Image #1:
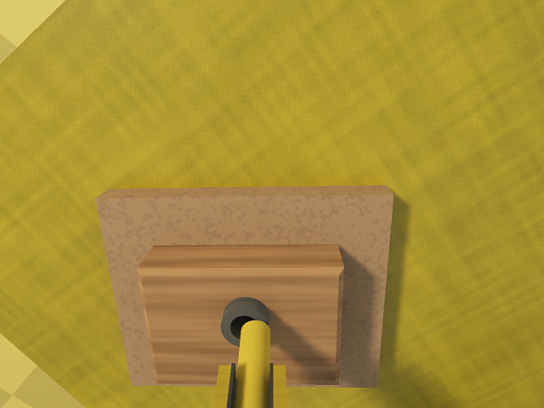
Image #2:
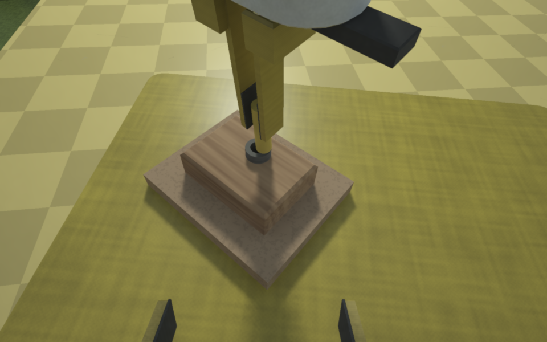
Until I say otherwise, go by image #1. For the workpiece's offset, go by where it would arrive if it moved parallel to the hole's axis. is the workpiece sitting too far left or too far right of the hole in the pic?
too far right
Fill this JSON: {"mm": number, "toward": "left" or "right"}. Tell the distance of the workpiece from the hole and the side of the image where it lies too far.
{"mm": 3.6, "toward": "right"}
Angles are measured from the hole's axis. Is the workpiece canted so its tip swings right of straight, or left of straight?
Left
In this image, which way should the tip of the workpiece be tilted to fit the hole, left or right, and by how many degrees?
Right, 2.9 degrees
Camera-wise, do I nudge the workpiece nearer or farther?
farther
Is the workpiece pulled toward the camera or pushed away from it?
pulled
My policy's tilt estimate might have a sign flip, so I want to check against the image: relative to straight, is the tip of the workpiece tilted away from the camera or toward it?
The tip is tilted toward the camera.
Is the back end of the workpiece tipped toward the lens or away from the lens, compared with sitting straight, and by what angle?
Away from the lens, 7.2°
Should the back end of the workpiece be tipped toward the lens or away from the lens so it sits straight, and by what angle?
Toward the lens, 7.2°
